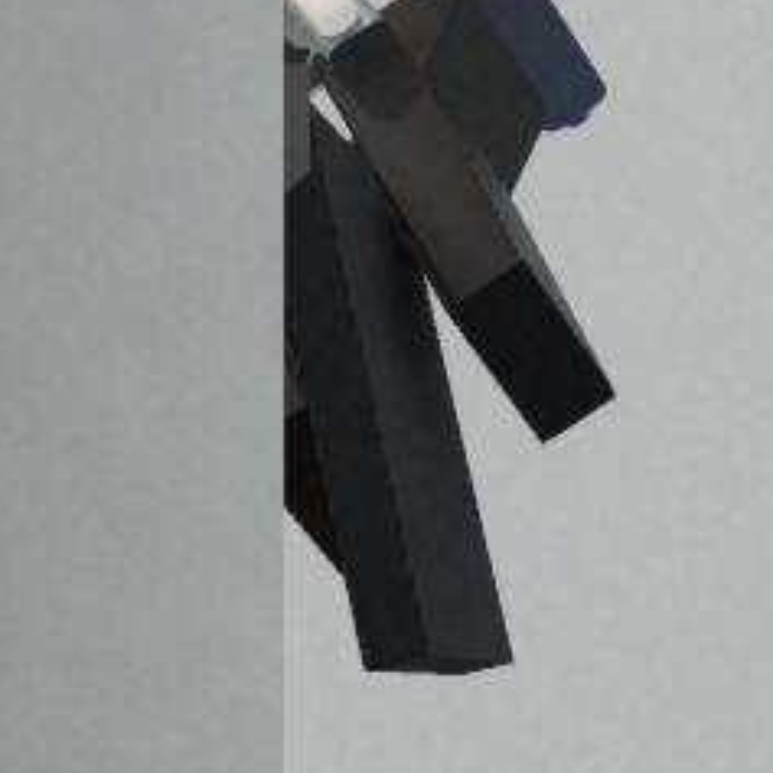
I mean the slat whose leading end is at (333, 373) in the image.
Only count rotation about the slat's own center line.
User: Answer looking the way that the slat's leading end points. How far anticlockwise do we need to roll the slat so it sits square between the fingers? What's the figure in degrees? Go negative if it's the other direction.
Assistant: -20
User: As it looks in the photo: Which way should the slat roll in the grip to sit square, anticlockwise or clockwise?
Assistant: anticlockwise
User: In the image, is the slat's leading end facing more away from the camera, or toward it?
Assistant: toward
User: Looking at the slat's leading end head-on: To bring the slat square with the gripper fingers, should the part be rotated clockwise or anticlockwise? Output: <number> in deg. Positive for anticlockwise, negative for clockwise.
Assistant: +20
